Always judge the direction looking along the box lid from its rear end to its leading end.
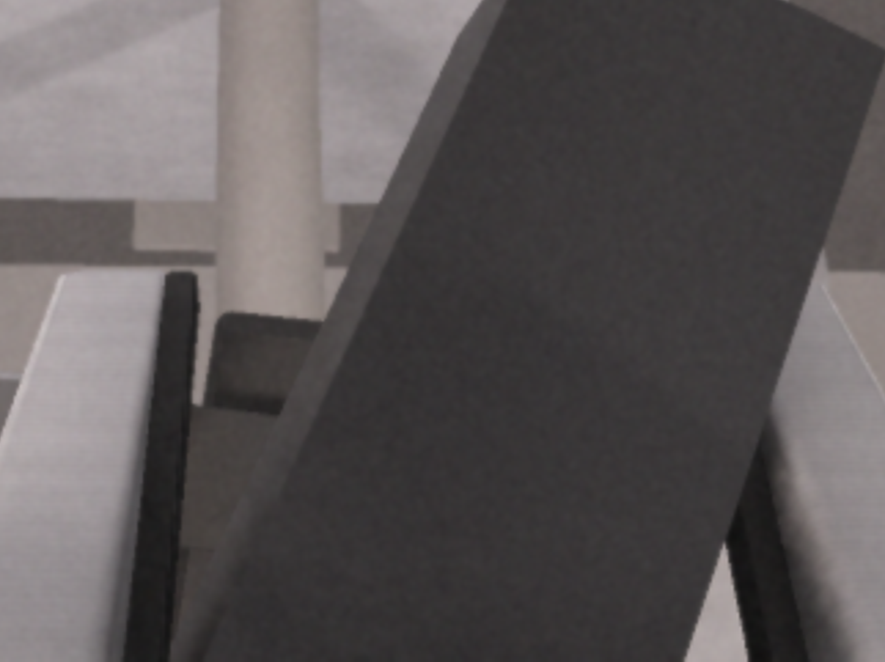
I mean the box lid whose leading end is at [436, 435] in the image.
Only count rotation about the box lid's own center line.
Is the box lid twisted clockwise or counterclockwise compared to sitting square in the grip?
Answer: Clockwise
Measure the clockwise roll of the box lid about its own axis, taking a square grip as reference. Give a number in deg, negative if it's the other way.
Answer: +25
